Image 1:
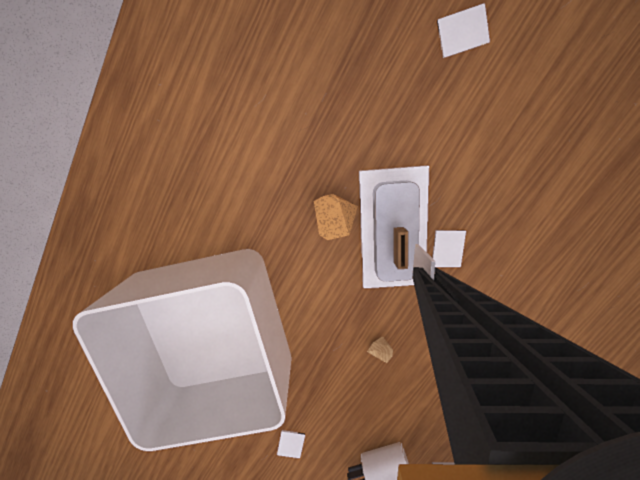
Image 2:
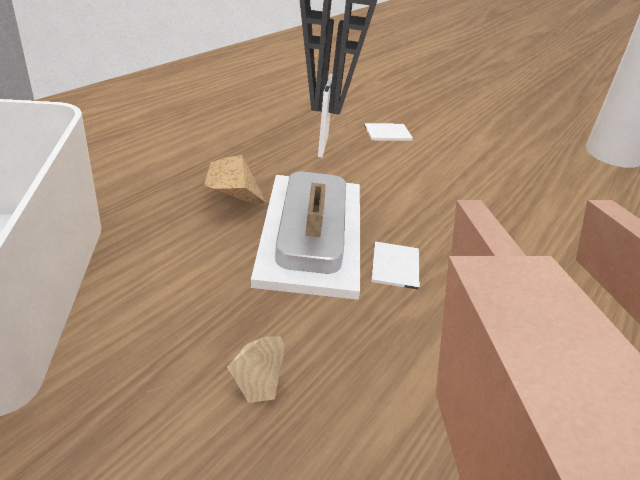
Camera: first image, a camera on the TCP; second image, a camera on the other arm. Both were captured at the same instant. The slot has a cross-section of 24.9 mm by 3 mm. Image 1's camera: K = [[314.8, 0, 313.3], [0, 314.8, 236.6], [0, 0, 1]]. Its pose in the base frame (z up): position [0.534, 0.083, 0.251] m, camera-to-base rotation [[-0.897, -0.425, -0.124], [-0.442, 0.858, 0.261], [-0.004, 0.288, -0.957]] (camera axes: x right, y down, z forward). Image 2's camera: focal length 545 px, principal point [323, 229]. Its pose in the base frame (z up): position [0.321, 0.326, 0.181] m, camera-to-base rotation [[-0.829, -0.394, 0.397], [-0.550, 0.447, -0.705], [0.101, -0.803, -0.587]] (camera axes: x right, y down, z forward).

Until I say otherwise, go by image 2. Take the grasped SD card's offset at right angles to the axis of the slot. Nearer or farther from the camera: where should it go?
nearer

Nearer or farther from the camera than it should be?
farther
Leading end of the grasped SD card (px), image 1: [415, 261]
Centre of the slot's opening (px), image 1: [403, 251]
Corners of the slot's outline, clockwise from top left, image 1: [401, 235], [405, 234], [405, 266], [401, 266]
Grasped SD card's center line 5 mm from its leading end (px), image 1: [417, 264]
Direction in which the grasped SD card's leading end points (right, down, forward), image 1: [0.02, -0.28, 0.96]
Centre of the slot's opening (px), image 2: [317, 197]
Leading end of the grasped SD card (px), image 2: [323, 146]
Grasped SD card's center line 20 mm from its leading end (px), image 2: [326, 107]
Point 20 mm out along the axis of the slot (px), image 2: [321, 163]
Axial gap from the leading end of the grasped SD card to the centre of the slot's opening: 28 mm
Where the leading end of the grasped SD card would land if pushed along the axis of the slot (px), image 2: [317, 195]
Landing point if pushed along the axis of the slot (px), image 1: [403, 247]
